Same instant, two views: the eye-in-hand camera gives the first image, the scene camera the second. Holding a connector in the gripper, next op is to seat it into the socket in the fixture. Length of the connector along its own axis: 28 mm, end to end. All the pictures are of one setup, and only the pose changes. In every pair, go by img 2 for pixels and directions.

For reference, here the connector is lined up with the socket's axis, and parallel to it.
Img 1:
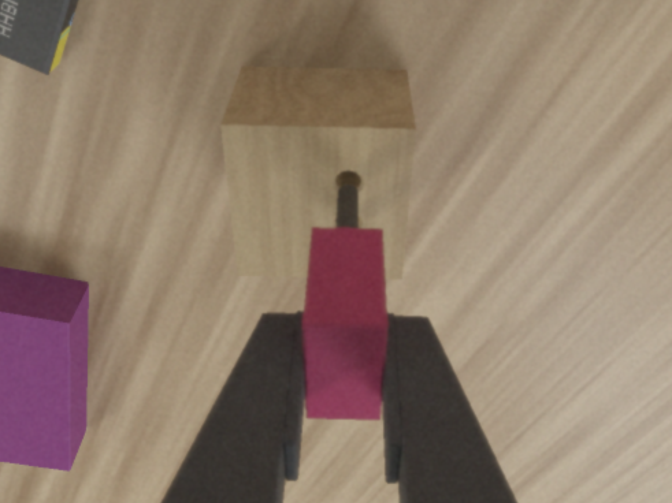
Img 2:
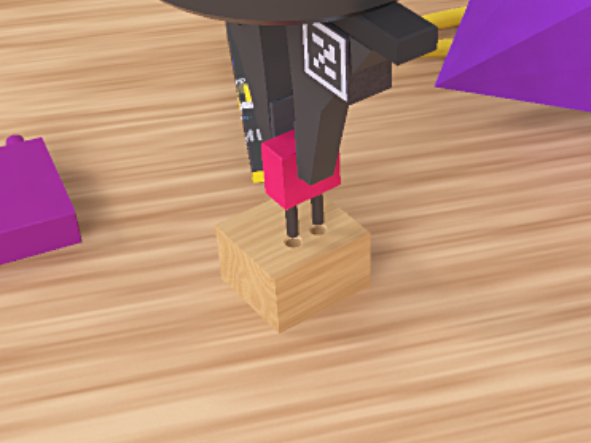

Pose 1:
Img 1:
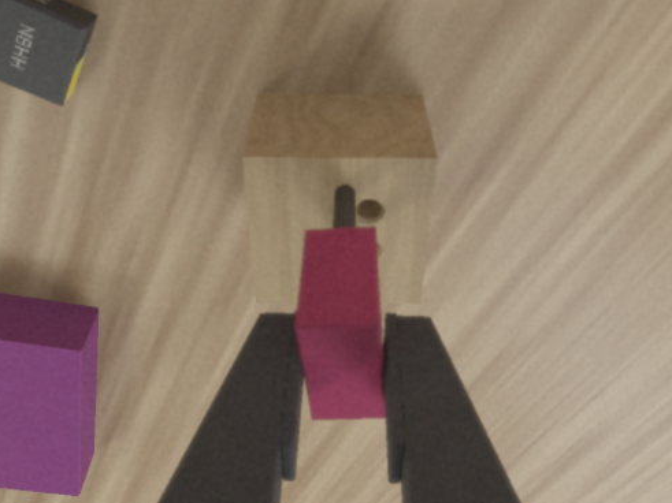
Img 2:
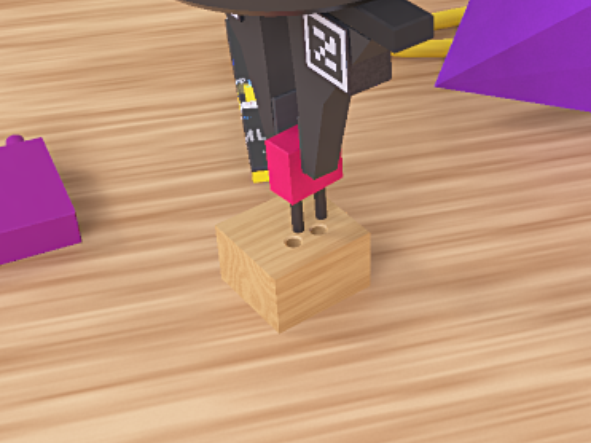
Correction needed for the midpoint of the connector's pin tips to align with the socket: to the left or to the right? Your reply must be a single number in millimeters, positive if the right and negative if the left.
-1.2
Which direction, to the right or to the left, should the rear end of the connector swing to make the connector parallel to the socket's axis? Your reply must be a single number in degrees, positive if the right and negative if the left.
1
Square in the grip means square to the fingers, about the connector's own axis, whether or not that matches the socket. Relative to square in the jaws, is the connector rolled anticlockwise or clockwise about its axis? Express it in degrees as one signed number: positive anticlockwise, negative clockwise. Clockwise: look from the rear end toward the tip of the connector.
5
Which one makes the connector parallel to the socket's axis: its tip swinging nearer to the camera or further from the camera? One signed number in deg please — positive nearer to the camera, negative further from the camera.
-1
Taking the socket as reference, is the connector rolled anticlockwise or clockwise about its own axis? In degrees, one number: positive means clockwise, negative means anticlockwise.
-5
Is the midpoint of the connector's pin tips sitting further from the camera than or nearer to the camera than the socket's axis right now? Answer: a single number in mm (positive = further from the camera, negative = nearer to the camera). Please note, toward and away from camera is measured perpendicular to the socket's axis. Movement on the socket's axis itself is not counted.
4.8
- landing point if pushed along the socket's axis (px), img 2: (310, 223)
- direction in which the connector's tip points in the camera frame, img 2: [-0.02, 0.79, 0.62]
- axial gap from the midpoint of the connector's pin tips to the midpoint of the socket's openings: 0.2 mm

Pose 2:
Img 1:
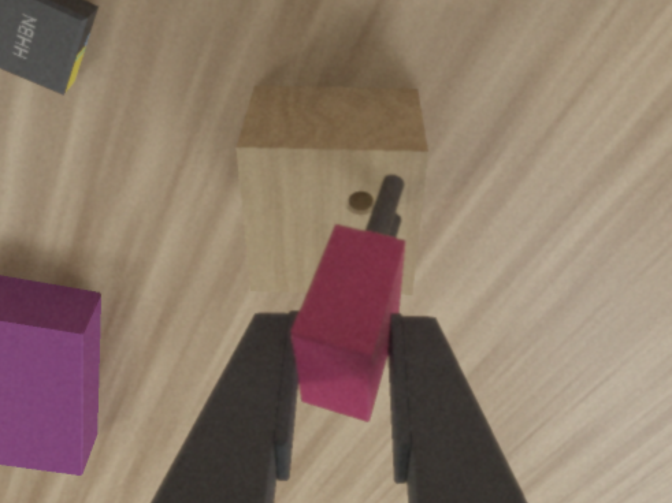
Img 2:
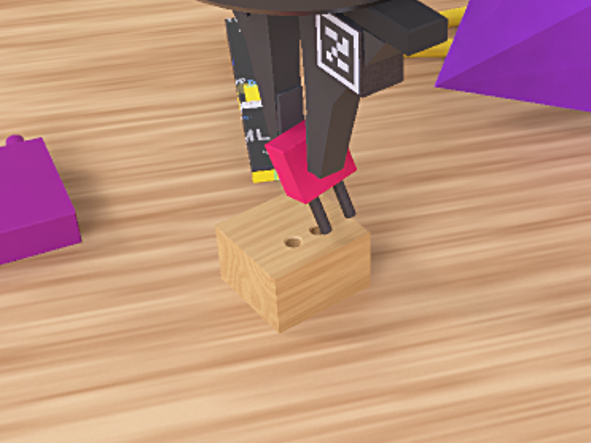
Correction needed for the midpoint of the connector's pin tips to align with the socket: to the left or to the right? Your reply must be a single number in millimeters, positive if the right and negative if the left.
-8.7
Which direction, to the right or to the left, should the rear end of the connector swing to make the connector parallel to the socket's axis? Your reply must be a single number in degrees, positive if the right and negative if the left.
17
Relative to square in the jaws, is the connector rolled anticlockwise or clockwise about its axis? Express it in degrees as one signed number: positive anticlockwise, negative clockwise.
1
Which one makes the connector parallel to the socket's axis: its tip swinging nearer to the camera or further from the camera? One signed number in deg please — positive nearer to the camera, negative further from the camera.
-8
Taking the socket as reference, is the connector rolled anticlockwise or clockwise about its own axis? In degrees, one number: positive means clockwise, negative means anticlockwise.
0
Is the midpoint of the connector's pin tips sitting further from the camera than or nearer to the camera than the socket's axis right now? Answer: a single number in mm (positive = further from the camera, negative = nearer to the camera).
0.4
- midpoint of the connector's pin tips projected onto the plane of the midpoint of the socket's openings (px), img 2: (339, 232)
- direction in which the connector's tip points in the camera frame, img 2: [0.27, 0.80, 0.54]
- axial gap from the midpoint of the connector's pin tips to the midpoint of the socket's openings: 3.4 mm

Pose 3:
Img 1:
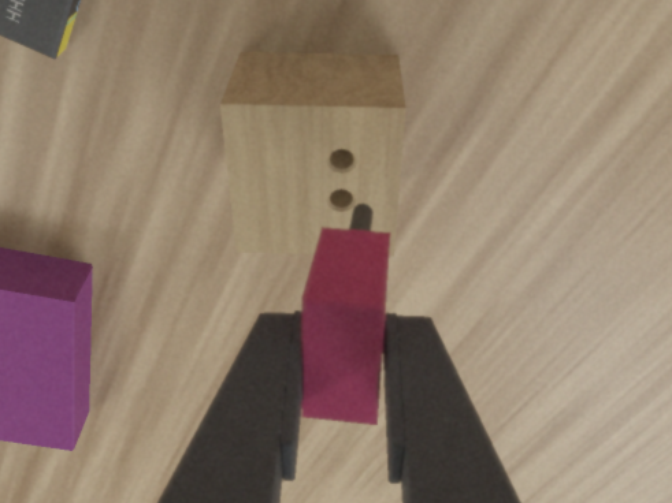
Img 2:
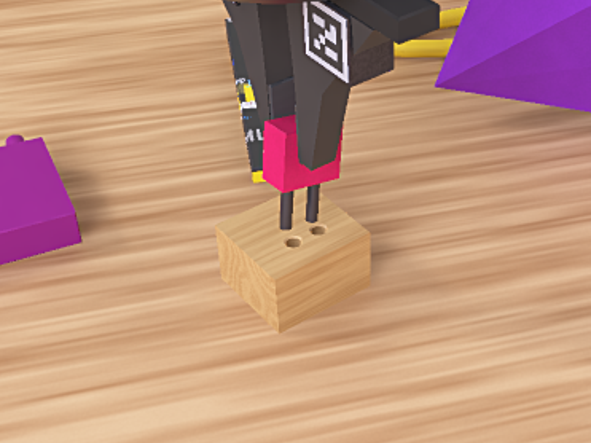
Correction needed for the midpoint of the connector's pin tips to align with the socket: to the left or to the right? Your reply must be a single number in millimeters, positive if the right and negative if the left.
1.7
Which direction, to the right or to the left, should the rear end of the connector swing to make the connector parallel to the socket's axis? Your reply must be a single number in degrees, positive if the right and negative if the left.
-6
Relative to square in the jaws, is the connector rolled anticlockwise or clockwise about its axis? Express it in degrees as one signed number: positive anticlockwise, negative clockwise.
-1
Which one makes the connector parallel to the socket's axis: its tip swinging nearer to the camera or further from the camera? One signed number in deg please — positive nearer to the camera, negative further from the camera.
-10
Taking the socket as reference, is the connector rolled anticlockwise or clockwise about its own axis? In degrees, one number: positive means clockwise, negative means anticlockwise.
0
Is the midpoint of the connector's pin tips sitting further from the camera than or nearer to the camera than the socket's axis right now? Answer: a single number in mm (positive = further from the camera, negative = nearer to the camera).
-5.2
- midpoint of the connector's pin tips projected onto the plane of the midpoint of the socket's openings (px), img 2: (300, 248)
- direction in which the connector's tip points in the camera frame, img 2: [-0.12, 0.88, 0.47]
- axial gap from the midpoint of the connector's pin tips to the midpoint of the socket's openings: 8.3 mm
